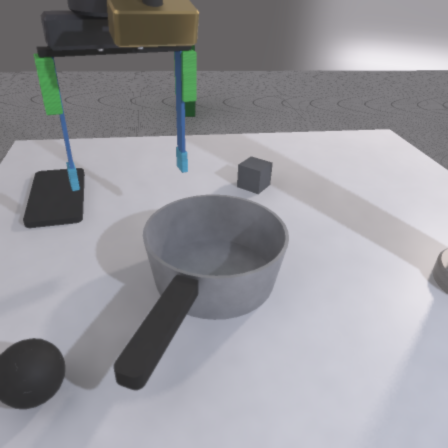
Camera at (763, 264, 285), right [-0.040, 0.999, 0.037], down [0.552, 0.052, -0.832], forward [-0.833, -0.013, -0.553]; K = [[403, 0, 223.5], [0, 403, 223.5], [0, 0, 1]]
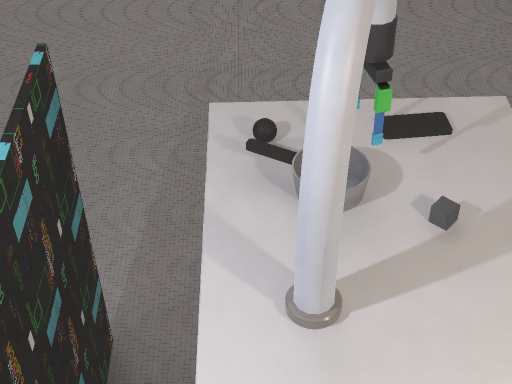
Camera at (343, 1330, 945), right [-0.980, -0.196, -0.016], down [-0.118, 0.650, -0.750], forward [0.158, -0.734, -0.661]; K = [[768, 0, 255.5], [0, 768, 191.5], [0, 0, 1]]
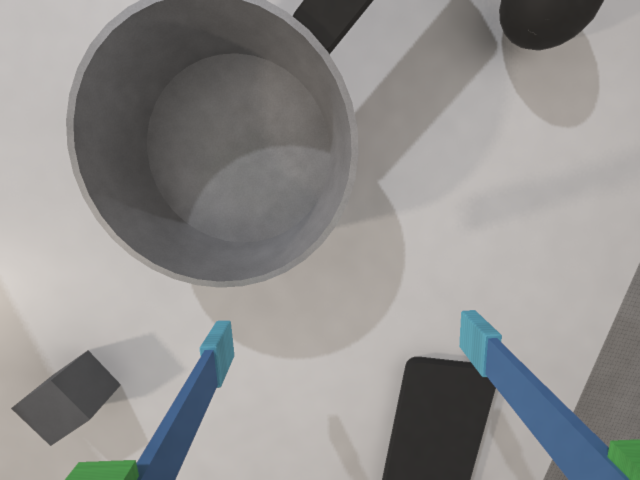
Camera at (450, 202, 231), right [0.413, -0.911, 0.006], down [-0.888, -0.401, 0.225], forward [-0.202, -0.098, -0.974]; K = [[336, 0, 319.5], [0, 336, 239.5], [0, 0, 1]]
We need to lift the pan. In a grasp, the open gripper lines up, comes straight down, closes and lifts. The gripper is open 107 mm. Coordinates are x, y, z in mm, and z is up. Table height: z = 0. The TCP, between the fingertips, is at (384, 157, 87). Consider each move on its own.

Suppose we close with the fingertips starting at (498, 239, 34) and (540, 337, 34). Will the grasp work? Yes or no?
No

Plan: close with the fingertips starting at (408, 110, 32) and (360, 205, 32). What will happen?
The fingers miss it, and close on air.

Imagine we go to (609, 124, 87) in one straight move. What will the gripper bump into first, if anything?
Nothing

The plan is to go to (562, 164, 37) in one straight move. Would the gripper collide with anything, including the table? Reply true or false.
true

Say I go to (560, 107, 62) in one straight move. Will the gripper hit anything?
No.
